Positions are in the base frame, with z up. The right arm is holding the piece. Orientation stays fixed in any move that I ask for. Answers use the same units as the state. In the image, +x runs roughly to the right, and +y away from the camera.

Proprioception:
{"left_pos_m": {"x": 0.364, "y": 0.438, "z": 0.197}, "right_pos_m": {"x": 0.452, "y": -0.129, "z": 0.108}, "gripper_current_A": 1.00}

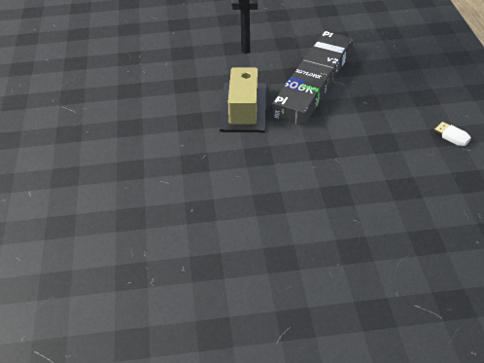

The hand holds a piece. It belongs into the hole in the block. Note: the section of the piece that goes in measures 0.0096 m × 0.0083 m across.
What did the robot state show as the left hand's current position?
{"x": 0.364, "y": 0.438, "z": 0.197}
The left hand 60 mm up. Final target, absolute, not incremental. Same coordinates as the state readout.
{"x": 0.364, "y": 0.438, "z": 0.257}
